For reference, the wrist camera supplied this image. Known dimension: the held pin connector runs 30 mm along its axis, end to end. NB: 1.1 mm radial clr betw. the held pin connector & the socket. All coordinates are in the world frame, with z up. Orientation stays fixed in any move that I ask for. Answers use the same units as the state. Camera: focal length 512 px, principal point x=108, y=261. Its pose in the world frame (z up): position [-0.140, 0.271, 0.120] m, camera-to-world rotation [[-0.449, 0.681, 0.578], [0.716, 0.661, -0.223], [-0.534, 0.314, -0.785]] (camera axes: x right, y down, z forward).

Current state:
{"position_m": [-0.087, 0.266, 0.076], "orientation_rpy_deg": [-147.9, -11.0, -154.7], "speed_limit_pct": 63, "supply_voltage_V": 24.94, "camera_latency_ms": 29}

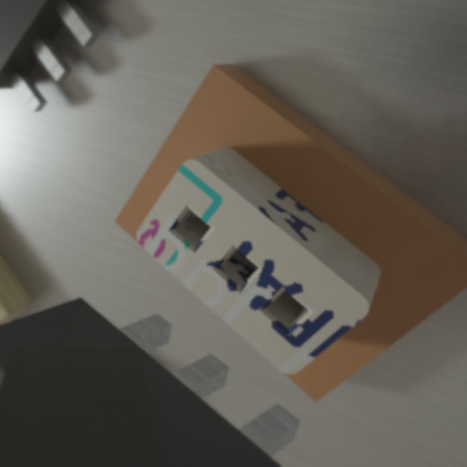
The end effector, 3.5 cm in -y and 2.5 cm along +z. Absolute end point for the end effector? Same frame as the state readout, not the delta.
[-0.087, 0.231, 0.101]
